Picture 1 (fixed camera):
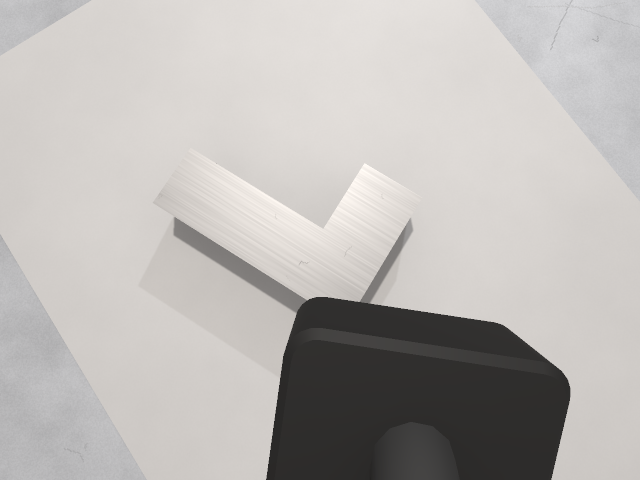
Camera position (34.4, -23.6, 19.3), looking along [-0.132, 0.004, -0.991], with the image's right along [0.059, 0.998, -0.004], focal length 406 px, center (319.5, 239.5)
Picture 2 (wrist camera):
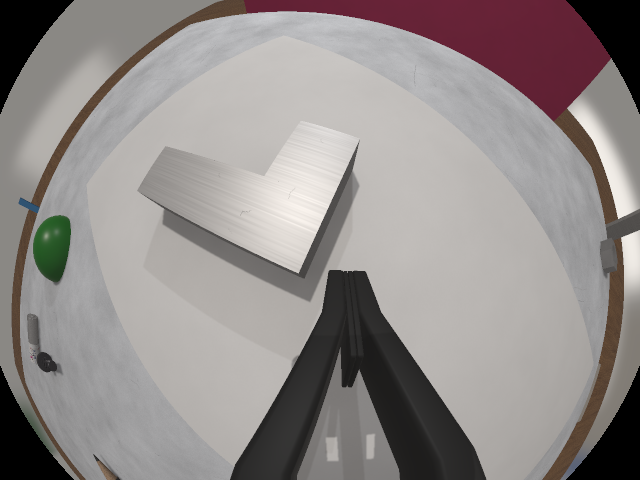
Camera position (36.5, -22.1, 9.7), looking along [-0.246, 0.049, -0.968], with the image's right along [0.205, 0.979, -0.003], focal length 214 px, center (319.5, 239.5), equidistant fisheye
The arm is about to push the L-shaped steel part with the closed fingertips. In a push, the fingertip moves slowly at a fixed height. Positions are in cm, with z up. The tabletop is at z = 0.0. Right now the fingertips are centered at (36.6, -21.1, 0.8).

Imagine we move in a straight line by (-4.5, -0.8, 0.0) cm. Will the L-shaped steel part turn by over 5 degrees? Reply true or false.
true
